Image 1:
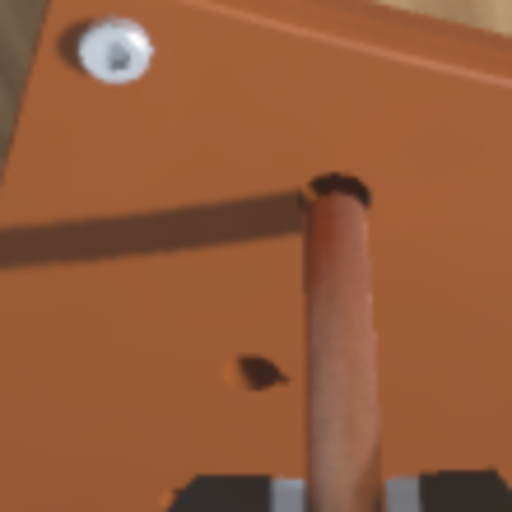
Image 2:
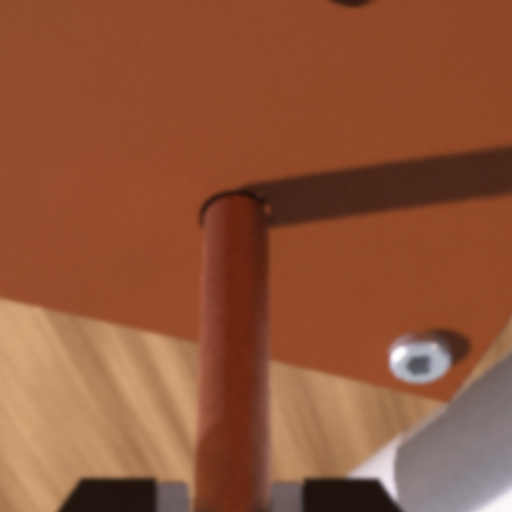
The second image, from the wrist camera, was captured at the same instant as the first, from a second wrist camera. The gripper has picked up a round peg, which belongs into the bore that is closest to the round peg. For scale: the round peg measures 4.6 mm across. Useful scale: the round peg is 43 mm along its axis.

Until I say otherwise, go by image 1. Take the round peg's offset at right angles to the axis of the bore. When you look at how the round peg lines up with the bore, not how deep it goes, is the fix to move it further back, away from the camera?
No
